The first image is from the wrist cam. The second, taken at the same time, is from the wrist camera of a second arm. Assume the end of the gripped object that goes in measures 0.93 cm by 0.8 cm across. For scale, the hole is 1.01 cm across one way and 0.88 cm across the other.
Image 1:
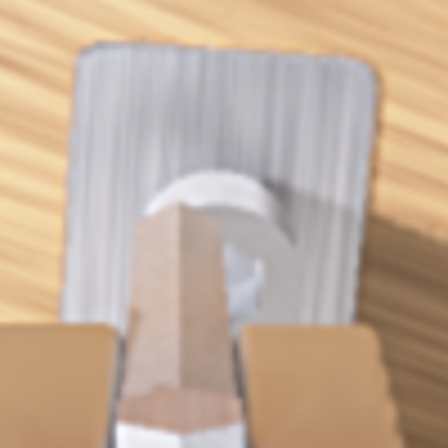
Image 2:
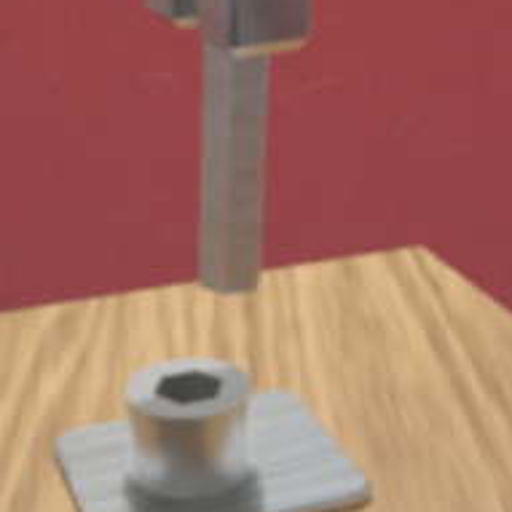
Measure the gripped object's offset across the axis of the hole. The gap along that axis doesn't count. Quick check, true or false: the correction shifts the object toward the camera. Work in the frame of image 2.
True
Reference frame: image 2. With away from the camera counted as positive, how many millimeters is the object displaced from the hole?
6.8 mm
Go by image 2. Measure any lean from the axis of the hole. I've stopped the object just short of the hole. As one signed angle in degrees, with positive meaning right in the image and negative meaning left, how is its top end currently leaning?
3°
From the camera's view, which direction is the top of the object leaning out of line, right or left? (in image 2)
Right
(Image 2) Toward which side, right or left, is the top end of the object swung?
right
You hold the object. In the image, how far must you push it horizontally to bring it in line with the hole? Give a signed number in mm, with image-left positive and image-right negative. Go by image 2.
+6.0 mm
